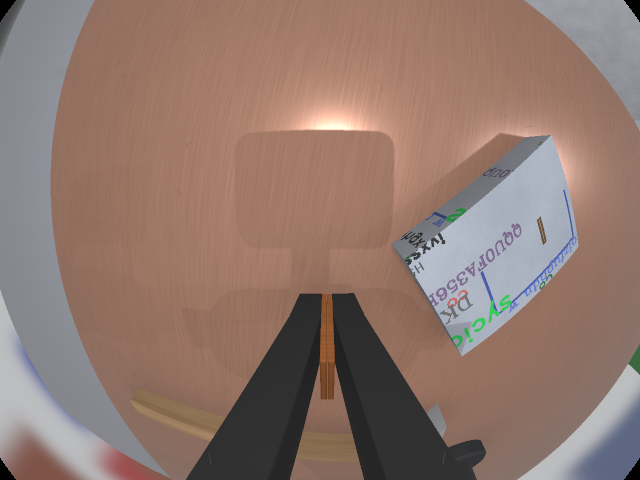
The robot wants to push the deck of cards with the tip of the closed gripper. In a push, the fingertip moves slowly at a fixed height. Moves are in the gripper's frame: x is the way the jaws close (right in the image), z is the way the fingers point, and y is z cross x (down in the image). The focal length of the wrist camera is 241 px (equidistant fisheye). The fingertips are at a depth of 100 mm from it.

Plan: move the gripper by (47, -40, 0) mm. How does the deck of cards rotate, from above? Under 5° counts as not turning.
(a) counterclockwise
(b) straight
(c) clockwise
c
